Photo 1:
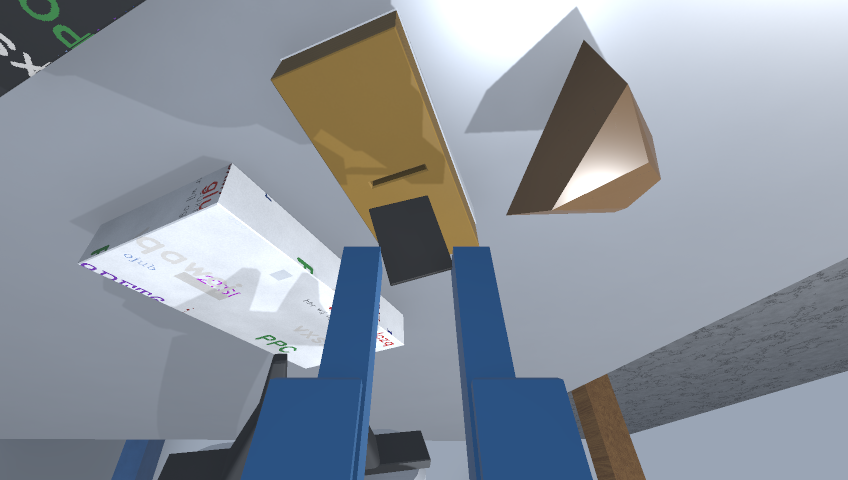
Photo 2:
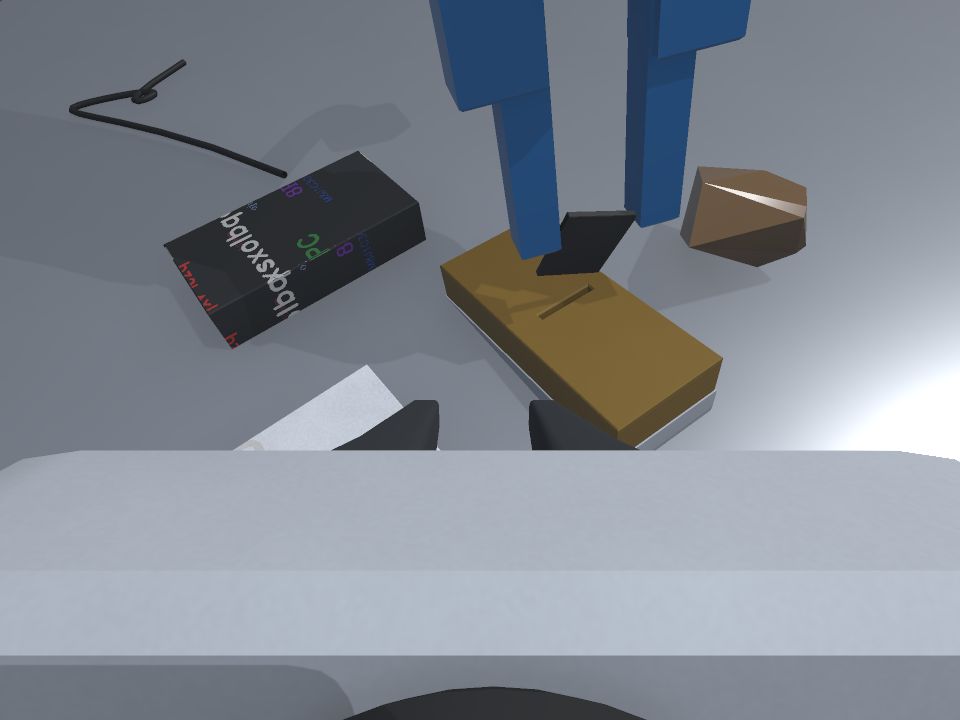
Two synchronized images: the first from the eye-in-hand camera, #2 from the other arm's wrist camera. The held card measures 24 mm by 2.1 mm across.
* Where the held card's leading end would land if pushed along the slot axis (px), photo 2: (568, 303)
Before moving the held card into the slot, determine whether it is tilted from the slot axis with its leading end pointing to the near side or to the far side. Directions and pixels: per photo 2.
Far side
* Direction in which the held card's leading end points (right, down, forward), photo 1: [-0.29, -0.87, 0.40]
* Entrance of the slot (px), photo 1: (397, 176)
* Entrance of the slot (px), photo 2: (565, 301)
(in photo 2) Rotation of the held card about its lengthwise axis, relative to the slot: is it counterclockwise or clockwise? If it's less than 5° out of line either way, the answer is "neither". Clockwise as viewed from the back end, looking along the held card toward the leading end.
Clockwise
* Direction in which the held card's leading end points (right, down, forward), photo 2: [-0.22, 0.44, 0.87]
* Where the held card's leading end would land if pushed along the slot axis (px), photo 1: (399, 179)
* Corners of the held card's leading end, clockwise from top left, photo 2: (535, 271), (596, 268), (597, 272), (537, 276)
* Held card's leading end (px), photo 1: (398, 203)
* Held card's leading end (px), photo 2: (567, 272)
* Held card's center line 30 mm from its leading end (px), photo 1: (421, 271)
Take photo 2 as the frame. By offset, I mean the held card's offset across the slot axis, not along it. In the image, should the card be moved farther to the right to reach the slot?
No
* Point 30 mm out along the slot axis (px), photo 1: (396, 225)
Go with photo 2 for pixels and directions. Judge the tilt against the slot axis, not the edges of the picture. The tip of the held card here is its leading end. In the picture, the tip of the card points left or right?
left
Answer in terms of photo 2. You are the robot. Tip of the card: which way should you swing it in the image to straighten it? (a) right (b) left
a
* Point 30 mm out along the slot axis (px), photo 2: (563, 237)
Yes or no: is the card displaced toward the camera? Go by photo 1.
No
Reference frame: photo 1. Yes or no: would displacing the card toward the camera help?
Yes
